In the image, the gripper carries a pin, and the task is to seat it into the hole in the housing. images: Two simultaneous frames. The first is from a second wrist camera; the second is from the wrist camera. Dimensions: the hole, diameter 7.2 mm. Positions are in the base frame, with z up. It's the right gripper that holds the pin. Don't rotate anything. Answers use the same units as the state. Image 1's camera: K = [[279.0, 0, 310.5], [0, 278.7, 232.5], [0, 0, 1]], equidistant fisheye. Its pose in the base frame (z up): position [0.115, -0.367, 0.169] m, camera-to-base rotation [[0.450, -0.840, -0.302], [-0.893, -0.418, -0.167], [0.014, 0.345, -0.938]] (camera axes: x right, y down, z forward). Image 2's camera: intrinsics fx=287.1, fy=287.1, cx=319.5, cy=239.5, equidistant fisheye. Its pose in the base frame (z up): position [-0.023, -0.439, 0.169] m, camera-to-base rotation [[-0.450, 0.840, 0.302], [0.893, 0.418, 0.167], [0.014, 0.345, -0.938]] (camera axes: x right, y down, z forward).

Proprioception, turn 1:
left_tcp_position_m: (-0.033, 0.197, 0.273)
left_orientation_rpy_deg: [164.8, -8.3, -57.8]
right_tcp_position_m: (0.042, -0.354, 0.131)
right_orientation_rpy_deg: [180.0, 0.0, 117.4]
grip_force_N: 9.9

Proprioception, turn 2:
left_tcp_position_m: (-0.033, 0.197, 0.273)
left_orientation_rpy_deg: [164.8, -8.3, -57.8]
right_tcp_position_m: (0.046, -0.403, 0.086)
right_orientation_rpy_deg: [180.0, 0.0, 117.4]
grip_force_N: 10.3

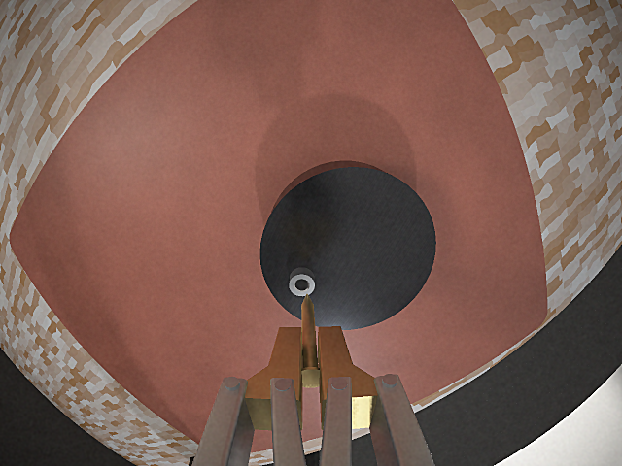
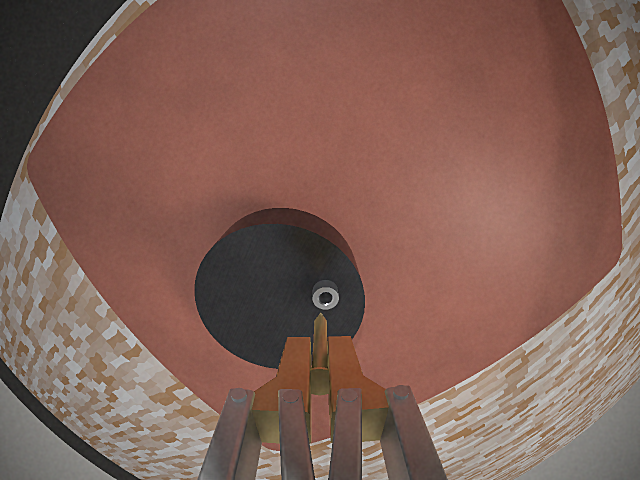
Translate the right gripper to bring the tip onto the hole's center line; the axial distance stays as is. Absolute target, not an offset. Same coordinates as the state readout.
(0.043, -0.401, 0.086)
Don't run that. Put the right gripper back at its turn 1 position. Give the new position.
(0.042, -0.354, 0.131)
